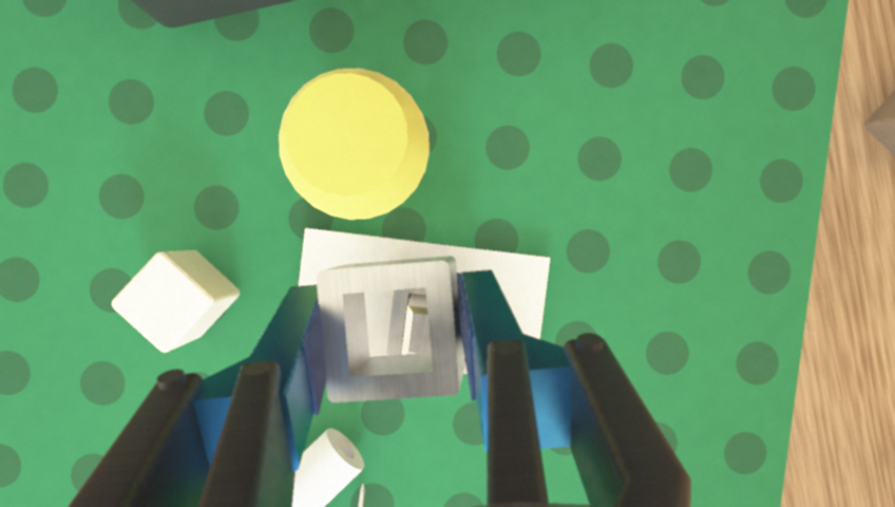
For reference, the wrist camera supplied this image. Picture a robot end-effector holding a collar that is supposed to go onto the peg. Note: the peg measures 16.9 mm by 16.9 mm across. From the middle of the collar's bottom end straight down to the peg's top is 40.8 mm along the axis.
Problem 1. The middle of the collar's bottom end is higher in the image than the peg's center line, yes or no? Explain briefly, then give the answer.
Leading end at (402, 317), peg at (430, 334)
Gap along the axis ≈ 40.8 mm
Pushed straight on, it lands at (408, 300)
Its miss has a component of 34.1 px up in the image
Scale that way ≈ 3.05 px/mm
Offset = 34.1 / 3.05 = 11.2 mm
Answer: Yes

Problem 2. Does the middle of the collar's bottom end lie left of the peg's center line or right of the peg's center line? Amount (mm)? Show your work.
Leading end at (402, 317), peg at (430, 334)
Gap along the axis ≈ 40.8 mm
Pushed straight on, it lands at (408, 300)
Its miss has a component of 21.3 px left
Scale that way ≈ 3.06 px/mm
Offset = 21.3 / 3.06 = 7.0 mm
Answer: 7.0 mm left

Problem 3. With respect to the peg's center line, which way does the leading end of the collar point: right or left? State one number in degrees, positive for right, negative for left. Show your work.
Leading end at (402, 317)
20 mm back along its center line: (388, 331)
If it were straight, that would be at (398, 330)
The difference has a component of 9.9 px left
At about 4.41 px/mm, that's 9.9 / 4.41 = 2.2 mm
Its back end leans asin(2.2 / 20) = 6° that way, so its leading end points right
Answer: +6

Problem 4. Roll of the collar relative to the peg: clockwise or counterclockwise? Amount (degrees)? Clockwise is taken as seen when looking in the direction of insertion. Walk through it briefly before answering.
Across its leading end, its midline runs from (397, 259) to (407, 375)
Matched to the peg, that would run from (409, 260) to (396, 375)
So it's rolled about 12° counterclockwise
Answer: 12° counterclockwise
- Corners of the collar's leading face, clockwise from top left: (340, 264), (455, 255), (465, 372), (350, 379)
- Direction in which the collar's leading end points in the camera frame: [0.09, -0.05, 0.99]
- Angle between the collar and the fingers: 19°
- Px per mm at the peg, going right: 3.1
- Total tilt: 7°
